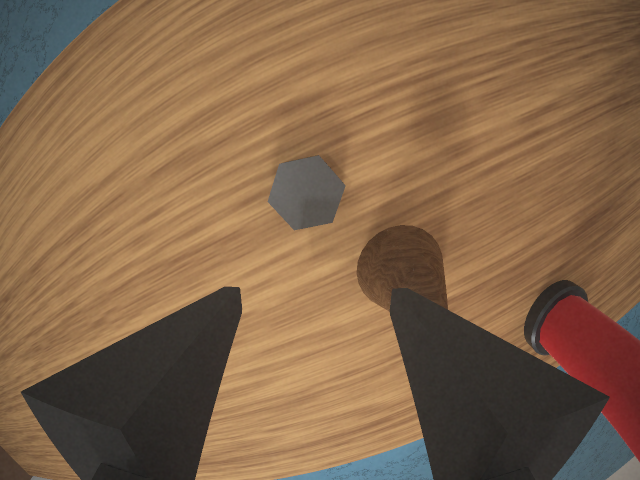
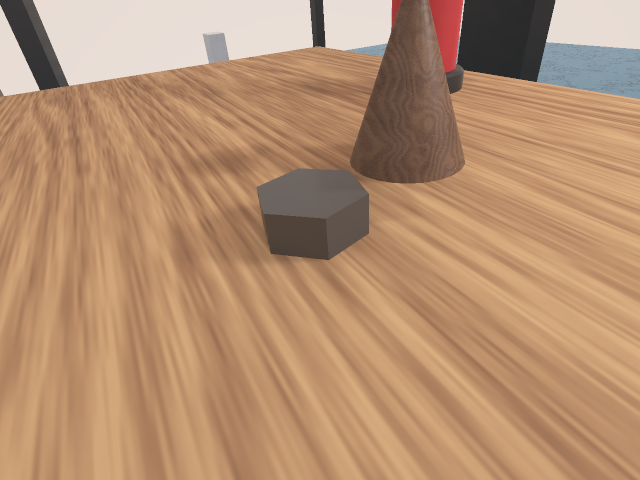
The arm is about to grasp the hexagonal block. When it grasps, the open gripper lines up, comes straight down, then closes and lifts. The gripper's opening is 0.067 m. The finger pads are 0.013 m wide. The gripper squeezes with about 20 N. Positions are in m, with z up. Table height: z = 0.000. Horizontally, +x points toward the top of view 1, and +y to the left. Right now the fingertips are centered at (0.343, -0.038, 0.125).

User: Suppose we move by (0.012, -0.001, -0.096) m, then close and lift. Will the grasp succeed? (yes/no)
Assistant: no
